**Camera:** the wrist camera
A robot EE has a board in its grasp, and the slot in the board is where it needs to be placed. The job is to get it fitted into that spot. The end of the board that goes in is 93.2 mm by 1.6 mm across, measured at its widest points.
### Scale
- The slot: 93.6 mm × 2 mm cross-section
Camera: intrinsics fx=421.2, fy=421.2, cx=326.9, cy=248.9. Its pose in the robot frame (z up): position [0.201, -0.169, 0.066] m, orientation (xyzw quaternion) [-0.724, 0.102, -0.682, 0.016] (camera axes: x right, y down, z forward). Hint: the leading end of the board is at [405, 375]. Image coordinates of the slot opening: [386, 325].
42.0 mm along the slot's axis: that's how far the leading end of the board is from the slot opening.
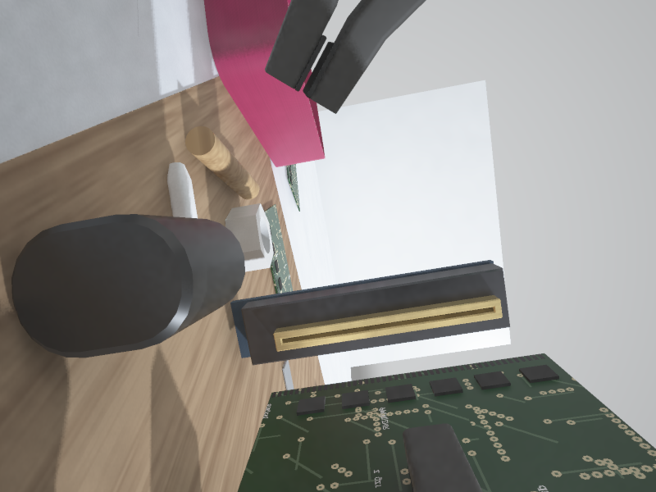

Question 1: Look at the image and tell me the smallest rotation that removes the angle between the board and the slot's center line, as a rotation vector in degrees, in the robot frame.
[0, 0, -2]

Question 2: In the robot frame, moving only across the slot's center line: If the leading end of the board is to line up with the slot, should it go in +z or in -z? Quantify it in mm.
2.1 mm -z

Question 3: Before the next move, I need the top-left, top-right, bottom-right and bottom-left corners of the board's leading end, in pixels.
[278, 391], [536, 353], [537, 358], [279, 395]

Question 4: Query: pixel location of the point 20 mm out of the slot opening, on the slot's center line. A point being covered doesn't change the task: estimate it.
[390, 341]

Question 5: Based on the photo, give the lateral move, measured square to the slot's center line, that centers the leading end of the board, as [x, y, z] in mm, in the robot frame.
[0.0, 4.5, -2.1]

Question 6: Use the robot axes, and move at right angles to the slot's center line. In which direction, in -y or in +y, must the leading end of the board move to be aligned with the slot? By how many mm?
4.5 mm +y

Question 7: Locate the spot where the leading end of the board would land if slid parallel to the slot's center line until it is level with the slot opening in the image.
[392, 334]

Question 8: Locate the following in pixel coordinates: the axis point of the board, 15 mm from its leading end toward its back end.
[412, 397]

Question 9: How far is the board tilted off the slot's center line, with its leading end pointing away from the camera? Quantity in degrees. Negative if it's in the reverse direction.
-2

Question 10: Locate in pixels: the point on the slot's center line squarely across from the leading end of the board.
[397, 363]

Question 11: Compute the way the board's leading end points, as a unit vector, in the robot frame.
[1.00, 0.03, 0.00]

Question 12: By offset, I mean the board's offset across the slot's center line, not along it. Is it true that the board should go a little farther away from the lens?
No

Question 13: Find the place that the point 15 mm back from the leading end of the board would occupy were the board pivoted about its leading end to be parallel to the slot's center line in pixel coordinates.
[412, 395]

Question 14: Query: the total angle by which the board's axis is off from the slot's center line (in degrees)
2
